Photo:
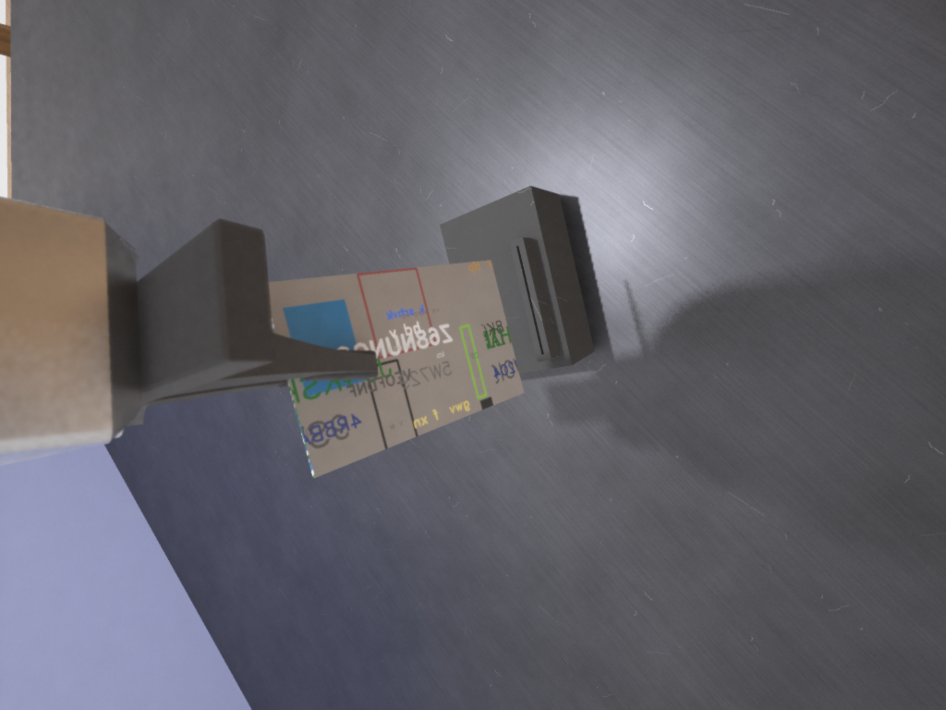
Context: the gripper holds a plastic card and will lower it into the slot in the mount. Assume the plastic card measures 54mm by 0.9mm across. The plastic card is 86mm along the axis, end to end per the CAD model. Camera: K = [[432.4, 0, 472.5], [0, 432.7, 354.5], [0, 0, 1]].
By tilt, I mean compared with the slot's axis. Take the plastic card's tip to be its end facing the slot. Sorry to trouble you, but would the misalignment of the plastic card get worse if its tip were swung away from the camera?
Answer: No
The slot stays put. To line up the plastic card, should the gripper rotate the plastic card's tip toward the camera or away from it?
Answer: Rotate the tip 15° away from the camera.
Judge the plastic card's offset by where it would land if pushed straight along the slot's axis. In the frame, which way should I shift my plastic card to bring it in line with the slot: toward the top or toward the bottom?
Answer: top
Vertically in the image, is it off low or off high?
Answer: Low
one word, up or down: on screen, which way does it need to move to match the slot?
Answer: up
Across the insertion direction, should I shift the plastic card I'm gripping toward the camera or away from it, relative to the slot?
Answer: I should shift it away from the camera.
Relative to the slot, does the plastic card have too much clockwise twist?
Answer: No.
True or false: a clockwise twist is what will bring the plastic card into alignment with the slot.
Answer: True
